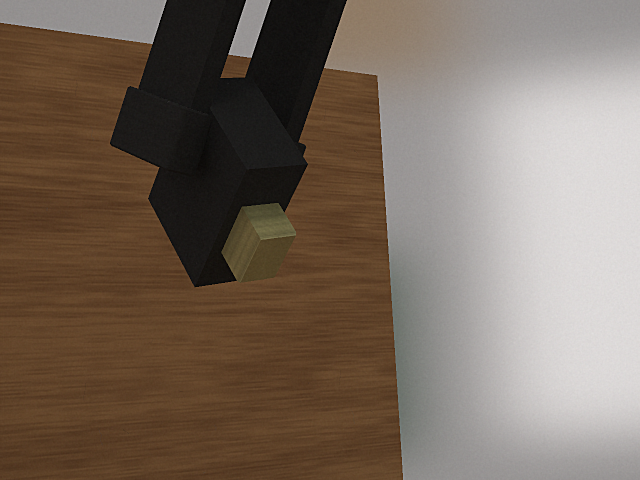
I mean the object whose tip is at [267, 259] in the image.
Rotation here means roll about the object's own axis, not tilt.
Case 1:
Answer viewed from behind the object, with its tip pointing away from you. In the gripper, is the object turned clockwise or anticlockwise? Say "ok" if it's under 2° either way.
Clockwise
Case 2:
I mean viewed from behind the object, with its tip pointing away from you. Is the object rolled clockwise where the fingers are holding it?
Yes
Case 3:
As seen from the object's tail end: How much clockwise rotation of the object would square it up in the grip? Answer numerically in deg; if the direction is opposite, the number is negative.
-20
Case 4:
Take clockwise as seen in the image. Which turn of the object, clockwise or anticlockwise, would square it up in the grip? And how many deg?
20° clockwise
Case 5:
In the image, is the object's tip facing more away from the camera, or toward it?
Toward
